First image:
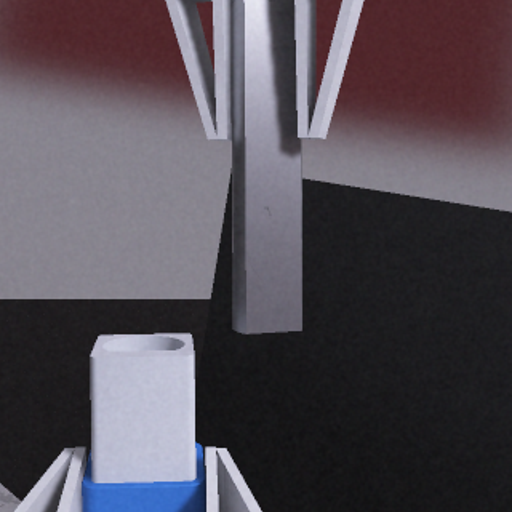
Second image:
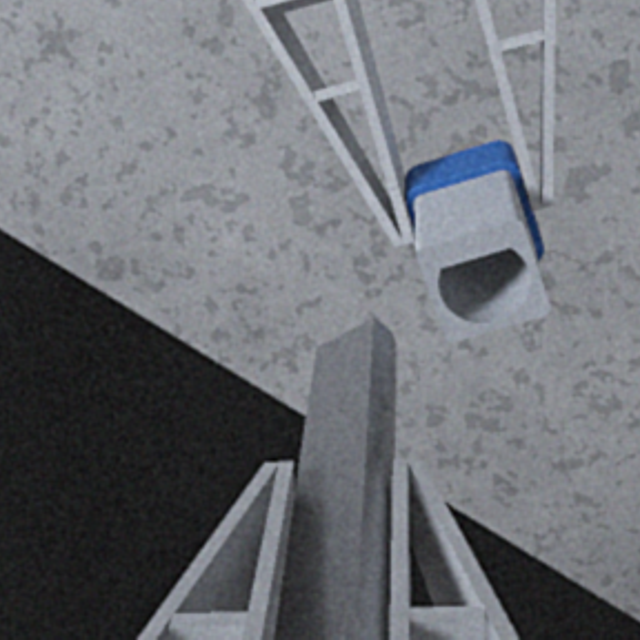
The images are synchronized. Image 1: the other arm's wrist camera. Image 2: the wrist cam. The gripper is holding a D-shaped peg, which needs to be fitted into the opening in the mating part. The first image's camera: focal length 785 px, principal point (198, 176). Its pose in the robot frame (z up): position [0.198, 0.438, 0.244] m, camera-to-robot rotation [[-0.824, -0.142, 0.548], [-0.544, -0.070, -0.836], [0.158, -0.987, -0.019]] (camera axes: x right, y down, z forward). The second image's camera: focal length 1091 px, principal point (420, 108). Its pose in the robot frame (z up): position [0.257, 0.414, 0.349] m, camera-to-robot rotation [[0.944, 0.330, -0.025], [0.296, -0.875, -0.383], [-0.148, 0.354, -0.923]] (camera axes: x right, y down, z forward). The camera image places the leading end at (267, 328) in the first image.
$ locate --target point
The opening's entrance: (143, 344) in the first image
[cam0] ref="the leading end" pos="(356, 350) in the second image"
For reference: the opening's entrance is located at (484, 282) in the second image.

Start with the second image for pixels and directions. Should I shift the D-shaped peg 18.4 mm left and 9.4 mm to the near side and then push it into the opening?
No. That move goes the wrong way. Turn the D-shaped peg 12° clockwise, as seen from its tail end. Shift the D-shaped peg 18.4 mm right and 9.4 mm to the near side. Then slide it straight in.
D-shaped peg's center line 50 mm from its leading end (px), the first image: (265, 25)
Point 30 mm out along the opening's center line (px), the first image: (141, 156)
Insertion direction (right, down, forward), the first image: [0.01, 1.00, 0.01]
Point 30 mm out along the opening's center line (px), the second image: (502, 404)
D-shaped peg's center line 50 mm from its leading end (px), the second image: (334, 616)
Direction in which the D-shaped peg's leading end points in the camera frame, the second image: [-0.01, -0.32, 0.95]
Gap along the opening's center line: 1.4 mm
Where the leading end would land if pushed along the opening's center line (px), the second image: (357, 344)
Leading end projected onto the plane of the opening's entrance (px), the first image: (267, 337)
